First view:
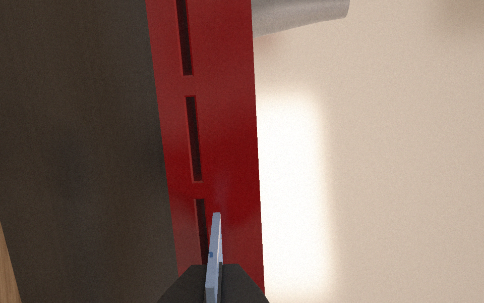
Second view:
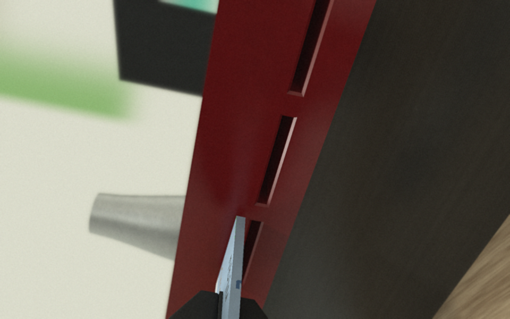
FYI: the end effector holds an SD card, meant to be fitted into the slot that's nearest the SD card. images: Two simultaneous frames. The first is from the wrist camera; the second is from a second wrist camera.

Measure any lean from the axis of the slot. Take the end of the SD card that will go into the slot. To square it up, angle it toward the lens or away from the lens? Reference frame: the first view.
Away from the lens
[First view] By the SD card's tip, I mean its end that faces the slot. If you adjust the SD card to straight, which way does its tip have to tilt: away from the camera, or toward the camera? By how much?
Away from the camera, 3 degrees
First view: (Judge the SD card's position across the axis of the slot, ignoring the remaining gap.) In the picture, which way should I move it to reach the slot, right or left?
left
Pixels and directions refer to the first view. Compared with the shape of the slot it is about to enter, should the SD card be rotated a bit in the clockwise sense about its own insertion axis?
No
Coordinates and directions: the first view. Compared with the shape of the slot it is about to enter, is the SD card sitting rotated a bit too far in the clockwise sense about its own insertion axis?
Yes
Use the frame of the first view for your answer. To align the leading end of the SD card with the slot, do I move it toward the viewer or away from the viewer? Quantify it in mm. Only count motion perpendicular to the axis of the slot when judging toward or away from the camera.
2 mm toward
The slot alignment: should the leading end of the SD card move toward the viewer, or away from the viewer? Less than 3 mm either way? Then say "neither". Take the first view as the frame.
neither
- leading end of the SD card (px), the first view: (218, 247)
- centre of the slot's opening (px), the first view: (203, 236)
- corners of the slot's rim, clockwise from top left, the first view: (195, 200), (203, 199), (210, 271), (202, 272)
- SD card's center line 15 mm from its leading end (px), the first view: (216, 281)
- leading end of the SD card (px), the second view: (230, 252)
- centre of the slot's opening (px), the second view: (246, 255)
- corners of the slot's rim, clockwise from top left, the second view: (251, 221), (261, 223), (241, 286), (232, 284)
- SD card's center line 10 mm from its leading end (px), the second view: (227, 283)
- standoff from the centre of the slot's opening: 2 mm
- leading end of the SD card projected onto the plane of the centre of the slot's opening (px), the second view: (230, 245)
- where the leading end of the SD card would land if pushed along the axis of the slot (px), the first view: (218, 244)
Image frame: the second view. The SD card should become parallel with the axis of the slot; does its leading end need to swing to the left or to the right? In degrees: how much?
0 degrees
